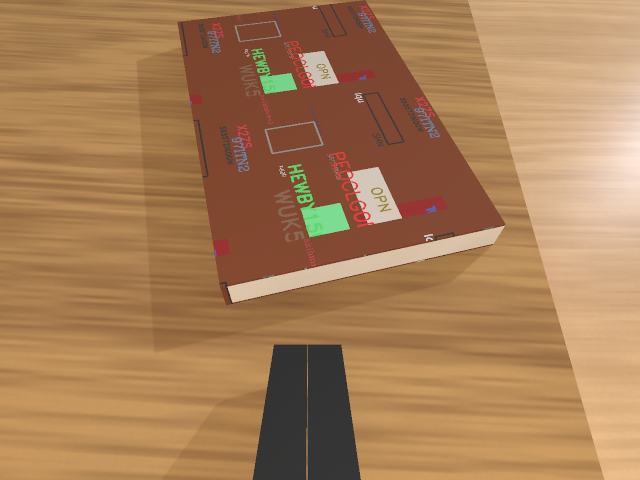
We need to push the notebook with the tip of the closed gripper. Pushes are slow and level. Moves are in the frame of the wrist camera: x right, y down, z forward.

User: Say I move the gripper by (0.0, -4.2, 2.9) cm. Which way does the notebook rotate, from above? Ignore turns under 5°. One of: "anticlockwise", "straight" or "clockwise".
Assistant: straight

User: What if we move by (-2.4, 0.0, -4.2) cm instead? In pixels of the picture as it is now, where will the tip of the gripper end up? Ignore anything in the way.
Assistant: (174, 421)
